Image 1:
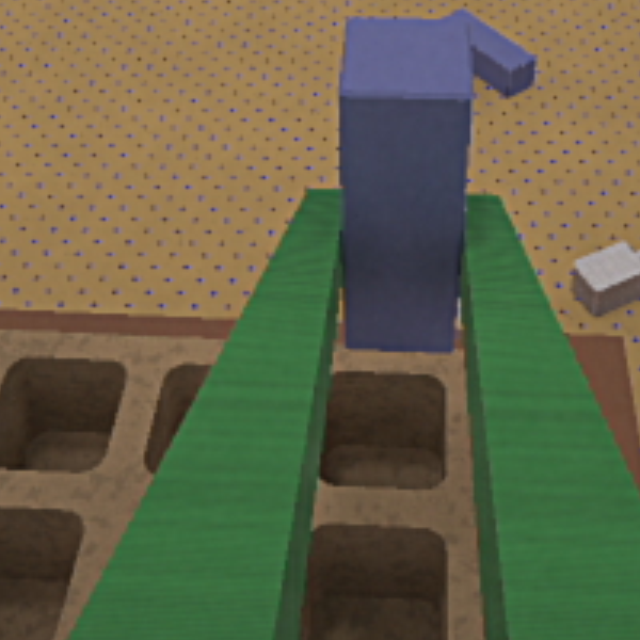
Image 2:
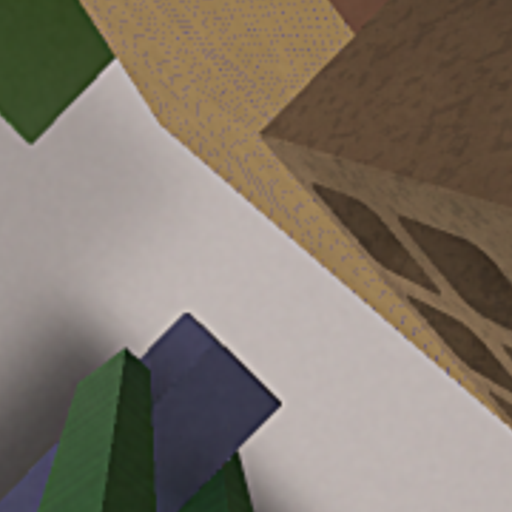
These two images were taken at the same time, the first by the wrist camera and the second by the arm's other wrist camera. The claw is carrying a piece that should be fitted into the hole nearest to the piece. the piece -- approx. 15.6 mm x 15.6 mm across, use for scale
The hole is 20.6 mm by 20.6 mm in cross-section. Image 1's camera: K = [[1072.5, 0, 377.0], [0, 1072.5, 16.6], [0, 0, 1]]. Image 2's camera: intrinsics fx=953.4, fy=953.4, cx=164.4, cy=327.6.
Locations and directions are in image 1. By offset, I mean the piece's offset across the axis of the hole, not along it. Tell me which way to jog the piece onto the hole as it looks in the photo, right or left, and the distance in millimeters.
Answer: Left, 2.3 millimeters
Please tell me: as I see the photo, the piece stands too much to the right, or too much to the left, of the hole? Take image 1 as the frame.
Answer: Too much to the right
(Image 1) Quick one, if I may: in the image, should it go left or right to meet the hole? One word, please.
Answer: left
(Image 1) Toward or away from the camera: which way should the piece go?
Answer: Toward the camera
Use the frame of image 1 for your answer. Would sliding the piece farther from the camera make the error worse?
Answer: Yes
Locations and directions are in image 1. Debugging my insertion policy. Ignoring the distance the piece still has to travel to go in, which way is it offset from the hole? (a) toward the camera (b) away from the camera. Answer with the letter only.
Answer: b
